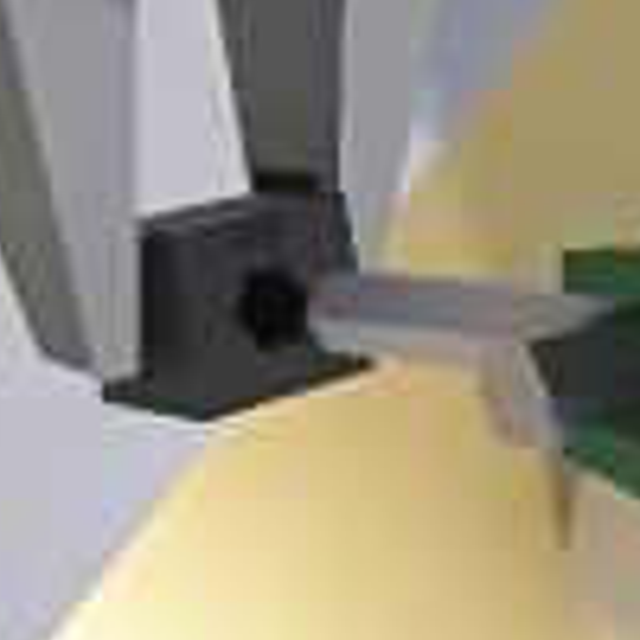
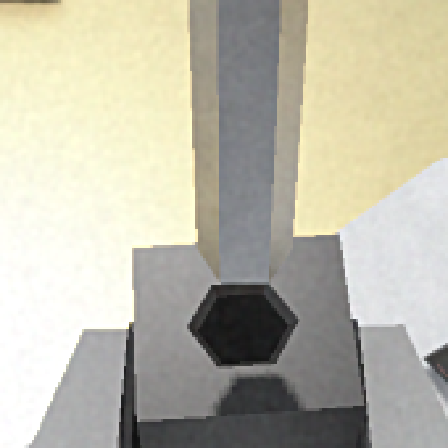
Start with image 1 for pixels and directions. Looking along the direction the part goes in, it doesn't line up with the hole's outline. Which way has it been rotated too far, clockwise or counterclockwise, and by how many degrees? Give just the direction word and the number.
clockwise 5
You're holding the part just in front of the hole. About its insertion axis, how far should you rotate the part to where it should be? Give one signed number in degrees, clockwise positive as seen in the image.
-5°
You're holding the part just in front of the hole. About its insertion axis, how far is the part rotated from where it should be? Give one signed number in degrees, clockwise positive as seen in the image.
+5°
